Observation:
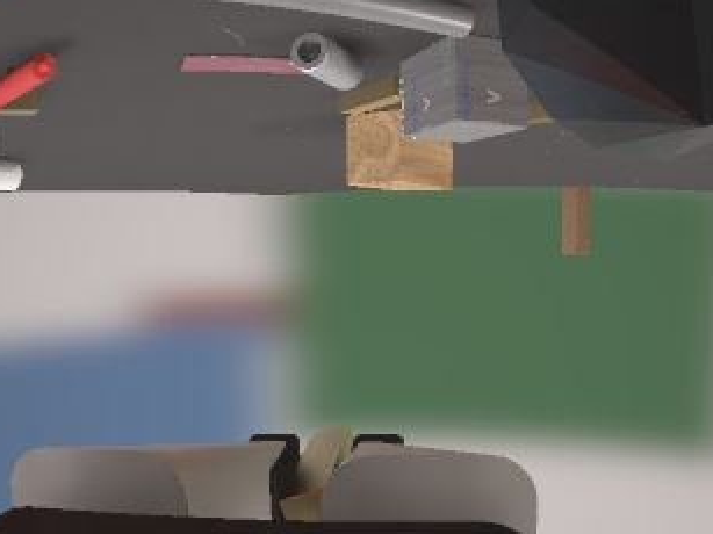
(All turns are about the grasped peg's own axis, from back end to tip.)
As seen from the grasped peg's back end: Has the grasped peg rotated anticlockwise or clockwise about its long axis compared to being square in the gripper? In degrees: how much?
18 degrees anticlockwise
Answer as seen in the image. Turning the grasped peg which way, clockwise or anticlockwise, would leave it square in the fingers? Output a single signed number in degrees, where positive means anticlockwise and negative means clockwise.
-18
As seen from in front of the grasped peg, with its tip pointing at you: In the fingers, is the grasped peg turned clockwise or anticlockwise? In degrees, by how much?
18 degrees clockwise
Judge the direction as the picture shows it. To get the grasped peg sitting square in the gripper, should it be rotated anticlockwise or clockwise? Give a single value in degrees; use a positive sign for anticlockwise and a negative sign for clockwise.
-18
